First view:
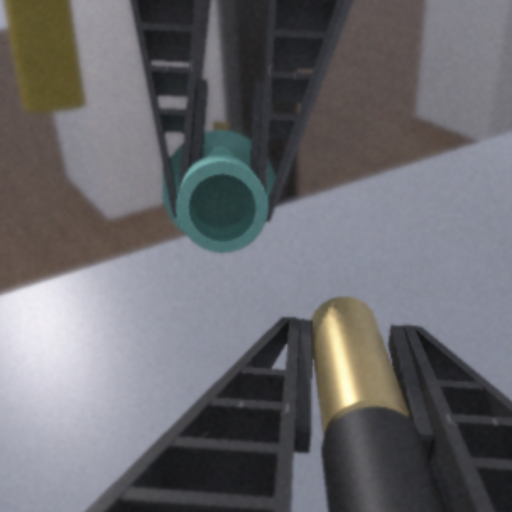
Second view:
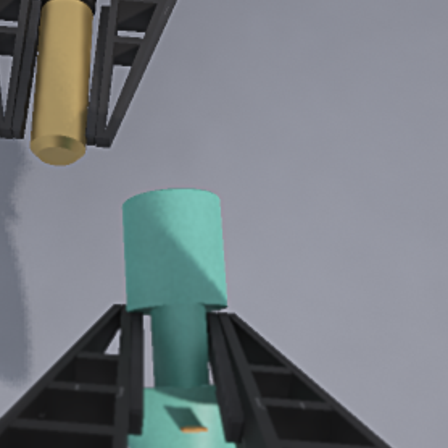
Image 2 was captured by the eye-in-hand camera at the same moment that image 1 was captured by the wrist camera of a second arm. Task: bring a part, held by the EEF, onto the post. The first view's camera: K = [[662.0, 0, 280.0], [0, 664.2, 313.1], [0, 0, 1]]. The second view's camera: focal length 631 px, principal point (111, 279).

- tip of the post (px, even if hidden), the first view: (341, 323)
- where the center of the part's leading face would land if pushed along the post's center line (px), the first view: (216, 234)
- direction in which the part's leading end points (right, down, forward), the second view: [-0.04, -0.99, 0.16]
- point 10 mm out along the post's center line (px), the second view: (54, 199)
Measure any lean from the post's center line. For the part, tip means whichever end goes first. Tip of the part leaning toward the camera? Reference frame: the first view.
Yes
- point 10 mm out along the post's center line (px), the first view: (336, 301)
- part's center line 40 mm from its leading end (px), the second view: (183, 425)
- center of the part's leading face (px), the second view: (170, 202)
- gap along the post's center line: 16.8 mm
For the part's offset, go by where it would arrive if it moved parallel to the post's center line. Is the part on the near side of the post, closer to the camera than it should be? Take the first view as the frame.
Yes
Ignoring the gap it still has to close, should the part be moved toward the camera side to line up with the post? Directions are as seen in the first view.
No
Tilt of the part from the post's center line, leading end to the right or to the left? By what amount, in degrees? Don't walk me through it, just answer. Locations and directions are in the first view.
right, 5°
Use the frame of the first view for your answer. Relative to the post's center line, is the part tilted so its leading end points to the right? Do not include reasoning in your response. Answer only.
yes
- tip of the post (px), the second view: (57, 156)
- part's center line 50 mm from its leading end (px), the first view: (218, 182)
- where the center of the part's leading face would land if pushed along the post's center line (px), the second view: (171, 121)
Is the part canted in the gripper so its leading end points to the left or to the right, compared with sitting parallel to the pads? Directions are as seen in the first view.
right
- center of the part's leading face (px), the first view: (222, 208)
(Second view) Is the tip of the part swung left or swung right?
It's swung left.
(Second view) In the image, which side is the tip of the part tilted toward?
Left
